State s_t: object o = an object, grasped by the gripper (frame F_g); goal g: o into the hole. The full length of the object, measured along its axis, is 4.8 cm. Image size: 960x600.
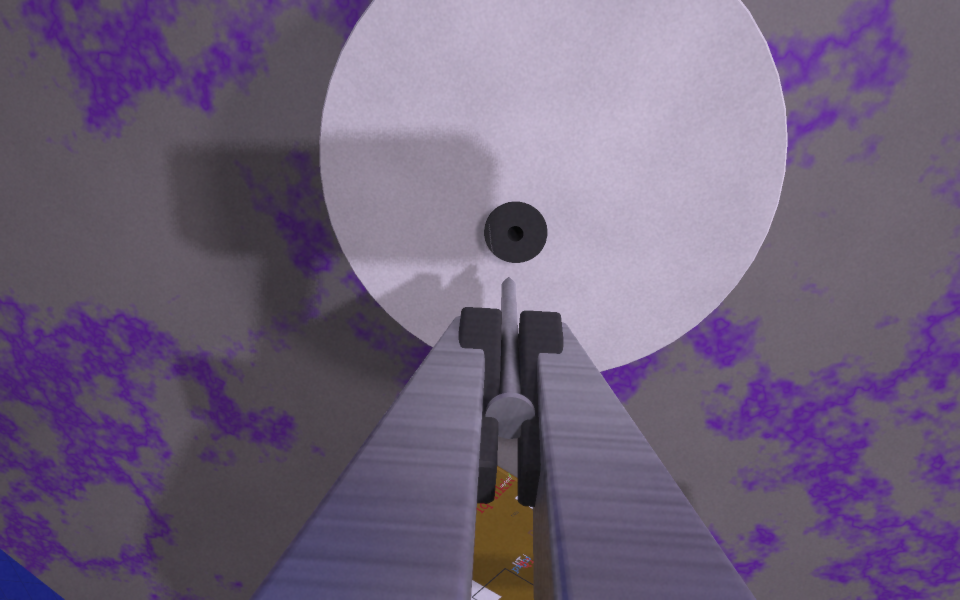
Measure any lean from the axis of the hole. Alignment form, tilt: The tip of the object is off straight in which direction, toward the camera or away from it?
The tip is off straight by 3.5° away from the camera.
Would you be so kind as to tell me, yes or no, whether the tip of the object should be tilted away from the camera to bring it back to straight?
No
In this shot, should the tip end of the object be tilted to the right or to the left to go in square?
It should be tilted to the right.
